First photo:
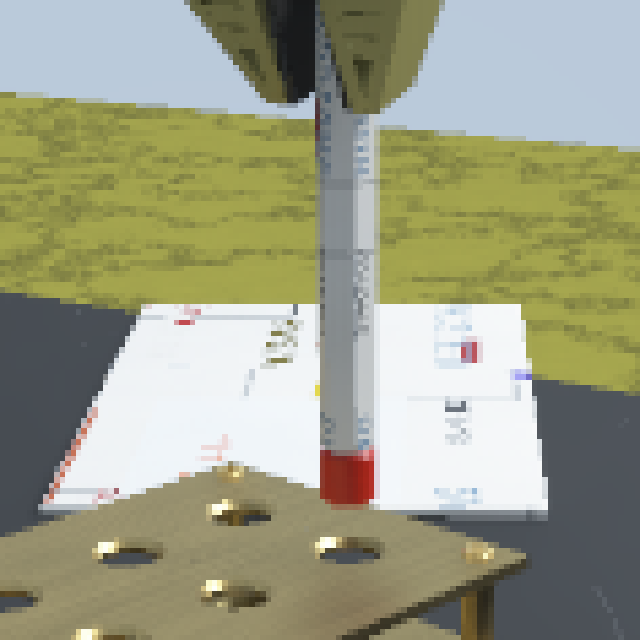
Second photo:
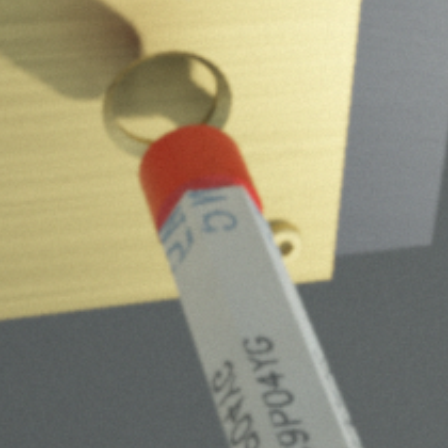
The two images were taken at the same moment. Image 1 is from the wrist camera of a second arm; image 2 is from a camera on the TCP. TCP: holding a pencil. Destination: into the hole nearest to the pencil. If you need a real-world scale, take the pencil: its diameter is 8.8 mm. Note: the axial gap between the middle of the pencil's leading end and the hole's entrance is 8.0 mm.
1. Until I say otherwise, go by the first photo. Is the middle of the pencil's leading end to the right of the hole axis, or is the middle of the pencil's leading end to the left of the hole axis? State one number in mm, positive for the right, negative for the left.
0.0

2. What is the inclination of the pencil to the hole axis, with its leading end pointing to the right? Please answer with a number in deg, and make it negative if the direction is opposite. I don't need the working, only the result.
0

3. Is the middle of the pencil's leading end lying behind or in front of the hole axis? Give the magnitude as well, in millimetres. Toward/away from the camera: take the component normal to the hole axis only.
In front, 0.1 mm
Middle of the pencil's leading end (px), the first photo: (348, 500)
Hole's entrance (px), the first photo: (349, 549)
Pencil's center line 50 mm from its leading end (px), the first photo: (346, 169)
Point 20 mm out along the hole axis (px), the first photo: (348, 424)
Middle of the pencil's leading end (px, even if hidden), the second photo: (188, 161)
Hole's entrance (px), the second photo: (168, 107)
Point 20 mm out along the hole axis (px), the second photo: (223, 251)
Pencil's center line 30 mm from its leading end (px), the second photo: (282, 409)
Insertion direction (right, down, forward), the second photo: [-0.33, -0.67, 0.67]
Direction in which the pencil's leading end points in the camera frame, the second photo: [-0.33, -0.67, 0.67]
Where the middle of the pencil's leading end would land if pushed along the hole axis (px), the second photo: (167, 108)
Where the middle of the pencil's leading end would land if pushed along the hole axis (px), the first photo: (349, 549)
